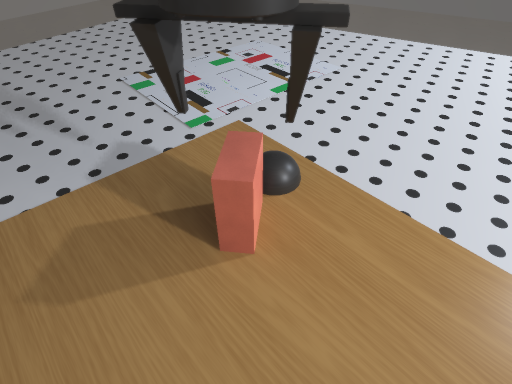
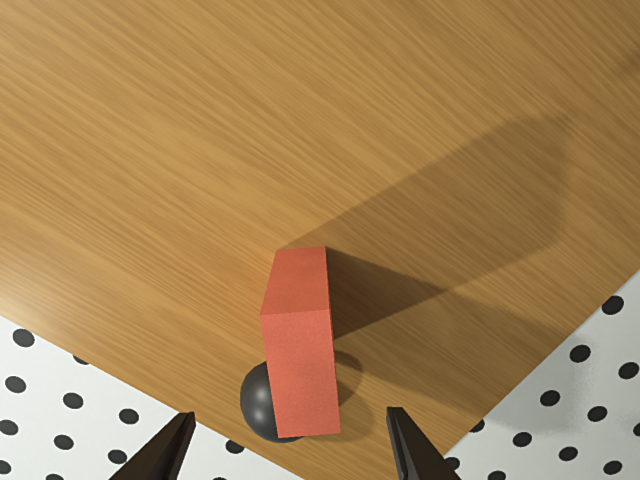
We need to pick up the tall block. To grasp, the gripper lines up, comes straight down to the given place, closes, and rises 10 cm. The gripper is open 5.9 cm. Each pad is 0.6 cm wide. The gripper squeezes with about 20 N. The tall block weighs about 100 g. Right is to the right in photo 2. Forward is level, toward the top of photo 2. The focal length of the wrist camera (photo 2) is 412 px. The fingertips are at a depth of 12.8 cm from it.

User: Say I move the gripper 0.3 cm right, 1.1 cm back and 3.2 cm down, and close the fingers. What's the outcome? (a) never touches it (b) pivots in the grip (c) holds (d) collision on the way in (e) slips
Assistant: a

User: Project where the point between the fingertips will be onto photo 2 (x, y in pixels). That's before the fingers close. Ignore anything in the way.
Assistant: [303, 378]

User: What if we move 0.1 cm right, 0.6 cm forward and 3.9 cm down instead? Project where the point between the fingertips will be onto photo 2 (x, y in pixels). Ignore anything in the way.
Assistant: [298, 331]
